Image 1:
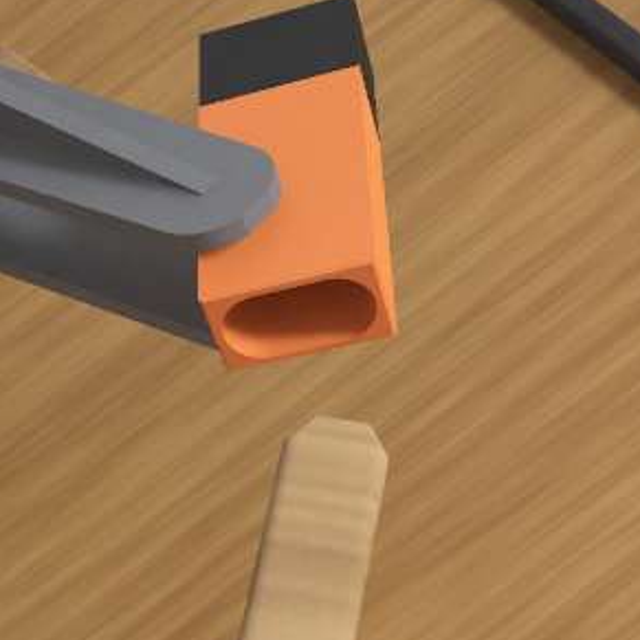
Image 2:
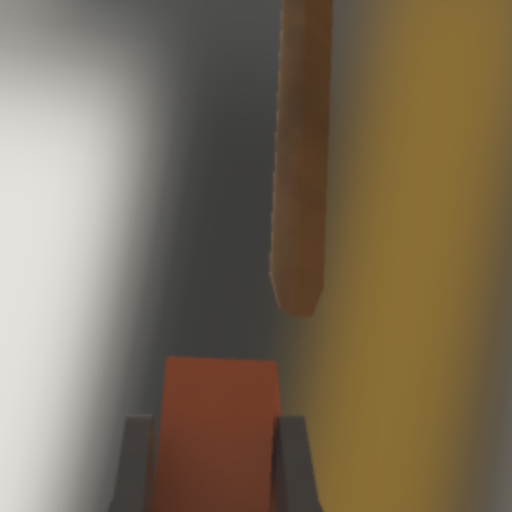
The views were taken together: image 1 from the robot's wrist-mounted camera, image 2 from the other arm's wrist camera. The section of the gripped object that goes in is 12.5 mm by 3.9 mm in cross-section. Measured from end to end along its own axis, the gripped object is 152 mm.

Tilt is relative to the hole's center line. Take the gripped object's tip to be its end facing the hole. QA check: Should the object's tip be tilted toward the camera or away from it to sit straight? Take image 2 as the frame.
The tip should be tilted 12° toward the camera.
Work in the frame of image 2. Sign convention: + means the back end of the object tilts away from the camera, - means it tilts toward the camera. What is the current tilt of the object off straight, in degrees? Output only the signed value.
-12
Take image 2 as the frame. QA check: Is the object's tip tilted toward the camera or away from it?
The tip is tilted 12° away from the camera.
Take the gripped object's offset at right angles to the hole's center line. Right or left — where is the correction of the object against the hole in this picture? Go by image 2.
Left
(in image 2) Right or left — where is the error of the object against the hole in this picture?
Right
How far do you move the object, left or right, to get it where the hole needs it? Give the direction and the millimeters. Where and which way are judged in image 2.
7.9 mm left
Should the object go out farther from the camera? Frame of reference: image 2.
No
